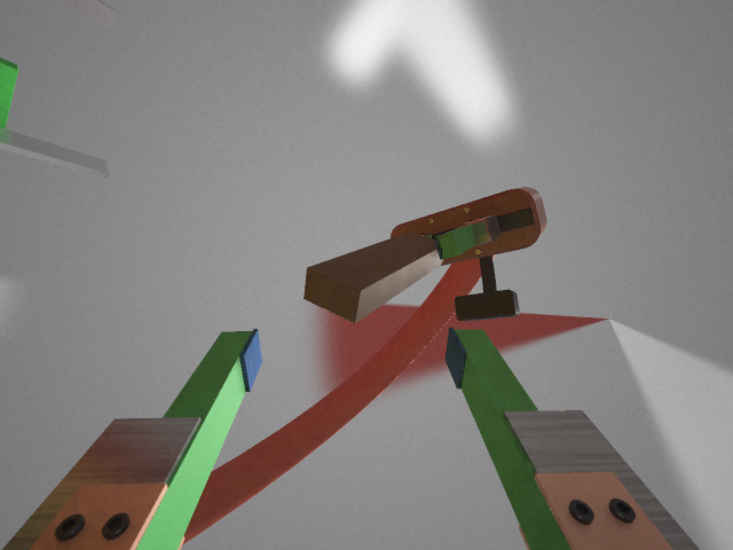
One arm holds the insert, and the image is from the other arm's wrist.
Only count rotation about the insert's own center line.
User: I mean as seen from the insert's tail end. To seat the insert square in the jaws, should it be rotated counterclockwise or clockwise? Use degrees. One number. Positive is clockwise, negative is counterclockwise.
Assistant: 31.1
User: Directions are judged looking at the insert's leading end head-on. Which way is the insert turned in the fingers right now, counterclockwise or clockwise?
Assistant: Clockwise
